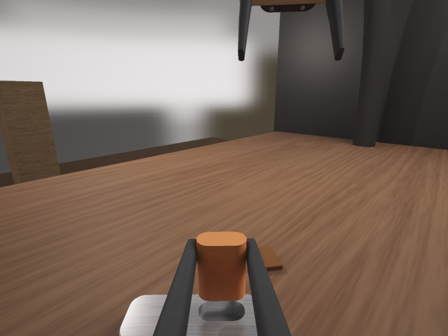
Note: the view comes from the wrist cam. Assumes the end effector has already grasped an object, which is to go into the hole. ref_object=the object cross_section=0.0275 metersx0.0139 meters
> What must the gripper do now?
It's lined up and straight, so push it straight in.
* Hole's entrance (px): (221, 310)
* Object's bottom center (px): (221, 291)
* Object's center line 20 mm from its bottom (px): (221, 262)
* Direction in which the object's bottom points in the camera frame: [0.00, 0.96, 0.28]
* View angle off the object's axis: 47°
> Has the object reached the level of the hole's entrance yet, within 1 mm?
No
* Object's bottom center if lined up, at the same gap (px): (221, 291)
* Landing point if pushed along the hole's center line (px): (221, 310)
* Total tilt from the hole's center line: 0°
